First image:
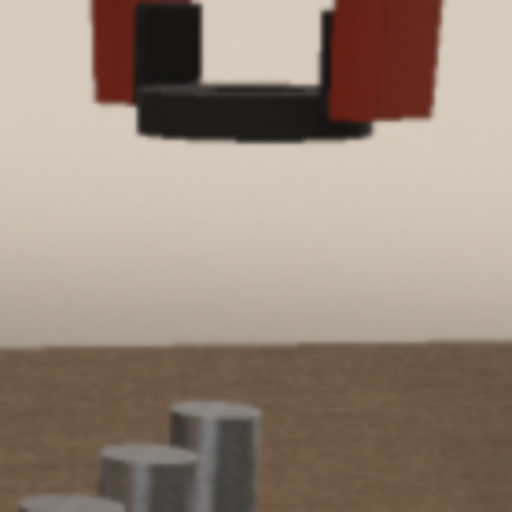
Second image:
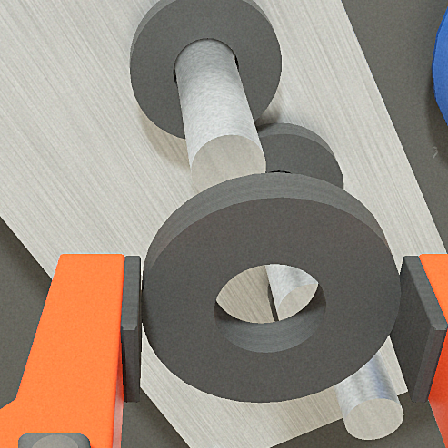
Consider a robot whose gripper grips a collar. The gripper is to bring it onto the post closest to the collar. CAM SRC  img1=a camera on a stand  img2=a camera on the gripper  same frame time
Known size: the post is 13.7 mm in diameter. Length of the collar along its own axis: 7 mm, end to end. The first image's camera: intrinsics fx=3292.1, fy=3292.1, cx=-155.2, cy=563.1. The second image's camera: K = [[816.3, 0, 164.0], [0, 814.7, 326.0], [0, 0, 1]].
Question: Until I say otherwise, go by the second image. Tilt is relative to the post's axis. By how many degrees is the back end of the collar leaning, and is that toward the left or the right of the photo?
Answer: 3°, toward the left.

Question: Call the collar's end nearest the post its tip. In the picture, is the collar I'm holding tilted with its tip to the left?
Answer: No

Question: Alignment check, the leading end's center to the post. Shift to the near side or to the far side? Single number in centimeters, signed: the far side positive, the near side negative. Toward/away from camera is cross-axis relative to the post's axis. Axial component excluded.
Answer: +0.4

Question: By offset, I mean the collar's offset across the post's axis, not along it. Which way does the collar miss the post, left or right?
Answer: right

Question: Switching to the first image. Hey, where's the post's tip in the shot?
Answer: [215, 409]

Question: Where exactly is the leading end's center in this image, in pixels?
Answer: [253, 134]

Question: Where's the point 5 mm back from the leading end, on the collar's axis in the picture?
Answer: [254, 100]

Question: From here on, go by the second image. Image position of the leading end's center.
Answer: [265, 281]

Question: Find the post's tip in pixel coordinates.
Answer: [228, 169]

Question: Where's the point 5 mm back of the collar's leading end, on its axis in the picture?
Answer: [268, 303]

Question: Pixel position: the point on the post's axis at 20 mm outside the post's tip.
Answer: [241, 227]

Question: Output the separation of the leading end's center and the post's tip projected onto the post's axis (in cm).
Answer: 4.1

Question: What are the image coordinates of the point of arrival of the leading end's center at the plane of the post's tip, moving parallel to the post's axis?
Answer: [232, 149]

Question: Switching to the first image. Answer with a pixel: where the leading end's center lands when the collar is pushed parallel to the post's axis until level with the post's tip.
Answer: [236, 407]
